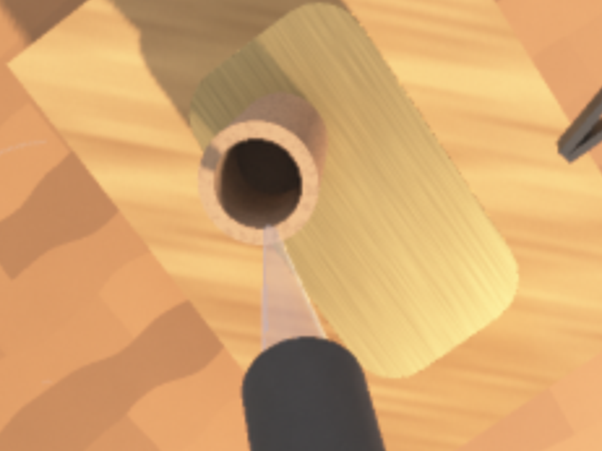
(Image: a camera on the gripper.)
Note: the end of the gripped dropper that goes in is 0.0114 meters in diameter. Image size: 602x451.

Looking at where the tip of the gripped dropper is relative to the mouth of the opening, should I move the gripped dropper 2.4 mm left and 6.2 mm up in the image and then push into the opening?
Not yet. Tilt the gripped dropper's tail end 8° left and 18° up in the image, pivoting on its tip. Then make that move, and push it straight in.
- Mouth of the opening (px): x=258, y=183
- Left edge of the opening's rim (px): x=213, y=184
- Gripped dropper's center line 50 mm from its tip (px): x=308, y=408
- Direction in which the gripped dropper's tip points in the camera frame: [-0.20, -0.64, 0.74]
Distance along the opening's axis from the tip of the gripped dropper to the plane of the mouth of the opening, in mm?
Hard to tell when looking along the axis: probably 0 to 16 mm. A side view would settle it.
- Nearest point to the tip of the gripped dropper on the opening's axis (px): x=253, y=193
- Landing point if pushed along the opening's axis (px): x=274, y=221
